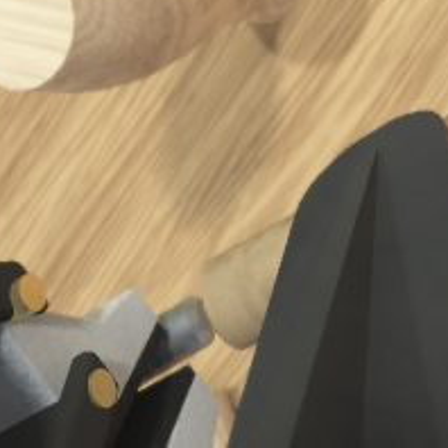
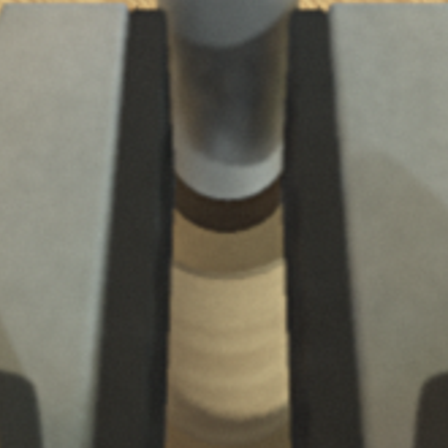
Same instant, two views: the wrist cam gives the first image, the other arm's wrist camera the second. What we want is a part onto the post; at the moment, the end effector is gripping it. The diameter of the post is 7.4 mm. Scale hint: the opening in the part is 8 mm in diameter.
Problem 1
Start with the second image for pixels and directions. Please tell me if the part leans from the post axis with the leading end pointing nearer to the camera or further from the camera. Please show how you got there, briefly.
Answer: Leading end at [226, 173]
30 mm back along its center line: [229, 386]
If it were straight, that would be at [227, 334]
The difference has a component of 53.3 px nearer to the camera
At about 13.66 px/mm, that's 53.3 / 13.66 = 3.9 mm
Its tail end leans asin(3.9 / 30) = 7° that way, so its leading end points further from the camera
Answer: Further
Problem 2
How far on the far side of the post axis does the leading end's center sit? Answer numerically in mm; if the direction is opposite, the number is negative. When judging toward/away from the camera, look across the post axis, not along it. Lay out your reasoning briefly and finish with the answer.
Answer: The second image: leading end at [226, 173], post at [228, 146]
The first image: leading end at [228, 303], post at [206, 316]
Let g be the gap along the axis, d the offset away from the second image's camera, and s the offset to the right in the second image
s ≈ -0.1 mm
In the second image it looks 1.6 mm out along the axis: 0.43 g - 0.9 d = 1.6
In the first image it looks 3.6 mm out along the axis: 0.89 g + 0.41 d - 0.18 s = 3.6
Solving: g = 4.0 mm, d = 0.1 mm
Answer: 0.1
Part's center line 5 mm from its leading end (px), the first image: [255, 288]
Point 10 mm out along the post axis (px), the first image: [261, 282]
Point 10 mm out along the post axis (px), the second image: [228, 213]
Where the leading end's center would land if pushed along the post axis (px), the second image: [226, 145]
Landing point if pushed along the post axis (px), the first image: [207, 316]
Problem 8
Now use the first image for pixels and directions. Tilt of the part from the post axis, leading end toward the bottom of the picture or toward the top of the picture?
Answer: Up
